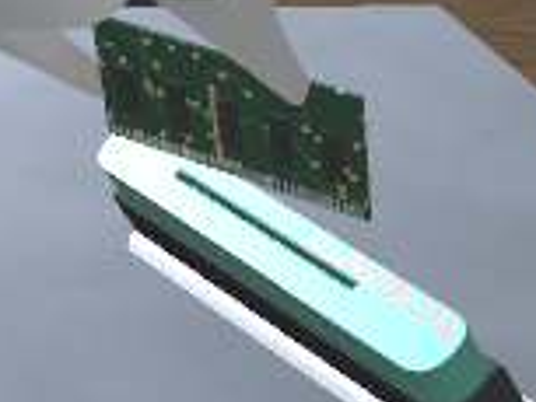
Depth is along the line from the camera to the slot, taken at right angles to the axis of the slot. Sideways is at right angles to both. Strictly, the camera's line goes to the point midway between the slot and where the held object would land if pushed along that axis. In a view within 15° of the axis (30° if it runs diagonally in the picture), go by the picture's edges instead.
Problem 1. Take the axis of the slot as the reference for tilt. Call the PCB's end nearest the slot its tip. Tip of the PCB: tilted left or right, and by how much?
Left by 19.3°
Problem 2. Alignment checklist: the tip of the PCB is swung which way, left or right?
left
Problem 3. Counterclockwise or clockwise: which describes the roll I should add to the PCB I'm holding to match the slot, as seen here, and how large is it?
Clockwise, 20.3°.
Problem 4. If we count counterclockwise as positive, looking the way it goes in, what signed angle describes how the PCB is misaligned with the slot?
20.3°
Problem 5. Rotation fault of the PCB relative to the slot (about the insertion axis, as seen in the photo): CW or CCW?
CCW
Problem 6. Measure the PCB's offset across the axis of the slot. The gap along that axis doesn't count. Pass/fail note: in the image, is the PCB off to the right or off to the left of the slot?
Off to the right
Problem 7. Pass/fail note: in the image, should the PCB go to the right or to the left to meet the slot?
To the left
